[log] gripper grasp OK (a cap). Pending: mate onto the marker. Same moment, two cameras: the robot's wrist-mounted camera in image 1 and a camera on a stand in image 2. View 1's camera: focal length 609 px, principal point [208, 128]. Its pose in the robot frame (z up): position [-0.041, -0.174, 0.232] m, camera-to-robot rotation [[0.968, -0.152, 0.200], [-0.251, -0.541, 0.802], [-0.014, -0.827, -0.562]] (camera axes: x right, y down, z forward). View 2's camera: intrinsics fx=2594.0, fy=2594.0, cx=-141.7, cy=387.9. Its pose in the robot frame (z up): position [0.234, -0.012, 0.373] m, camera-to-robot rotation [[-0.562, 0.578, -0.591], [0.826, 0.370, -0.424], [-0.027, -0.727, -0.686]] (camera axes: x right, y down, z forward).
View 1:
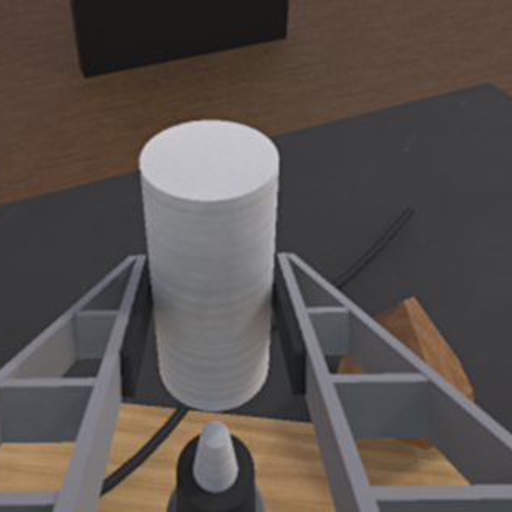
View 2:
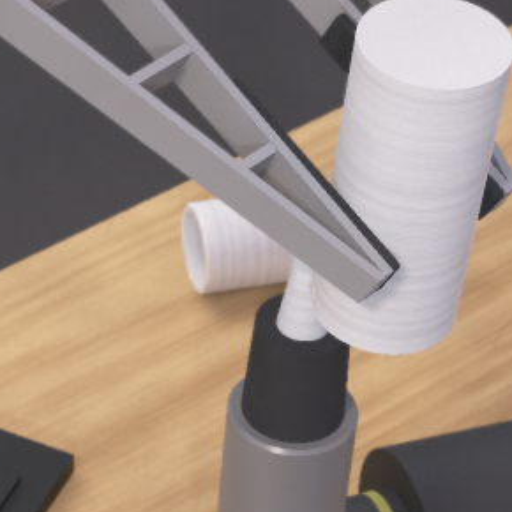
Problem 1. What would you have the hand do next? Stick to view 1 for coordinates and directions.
Swing the cap's top 2 degrees closer to the camera, pivoting on its leading end. Move the cap 13 mm closer to the camera. Then push it straight on.

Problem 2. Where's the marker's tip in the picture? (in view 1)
[215, 434]

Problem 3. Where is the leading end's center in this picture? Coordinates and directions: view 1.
[213, 361]

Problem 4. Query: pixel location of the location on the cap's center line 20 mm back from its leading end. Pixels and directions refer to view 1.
[211, 283]

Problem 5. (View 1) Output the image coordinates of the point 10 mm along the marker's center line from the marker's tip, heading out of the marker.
[214, 399]

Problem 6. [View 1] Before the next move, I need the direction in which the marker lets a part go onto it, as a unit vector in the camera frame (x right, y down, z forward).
[0.01, 0.83, 0.56]

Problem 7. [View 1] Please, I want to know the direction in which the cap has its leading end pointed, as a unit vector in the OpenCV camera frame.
[0.02, 0.85, 0.53]

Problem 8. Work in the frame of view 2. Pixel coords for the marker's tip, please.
[310, 264]

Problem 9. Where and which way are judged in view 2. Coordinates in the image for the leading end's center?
[383, 306]

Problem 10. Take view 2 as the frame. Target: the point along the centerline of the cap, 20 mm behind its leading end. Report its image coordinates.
[404, 195]

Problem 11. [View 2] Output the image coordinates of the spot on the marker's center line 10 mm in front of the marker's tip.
[317, 209]

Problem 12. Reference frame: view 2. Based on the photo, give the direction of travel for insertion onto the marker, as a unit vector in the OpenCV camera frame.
[0.03, 0.73, 0.69]

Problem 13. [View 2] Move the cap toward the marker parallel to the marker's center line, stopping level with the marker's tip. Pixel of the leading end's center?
[382, 309]

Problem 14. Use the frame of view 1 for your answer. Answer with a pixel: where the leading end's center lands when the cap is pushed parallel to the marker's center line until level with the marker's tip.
[213, 363]

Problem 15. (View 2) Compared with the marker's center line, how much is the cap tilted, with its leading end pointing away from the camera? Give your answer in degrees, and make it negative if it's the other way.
1

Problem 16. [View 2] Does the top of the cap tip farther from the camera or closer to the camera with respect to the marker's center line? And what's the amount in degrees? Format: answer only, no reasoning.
1 degree closer
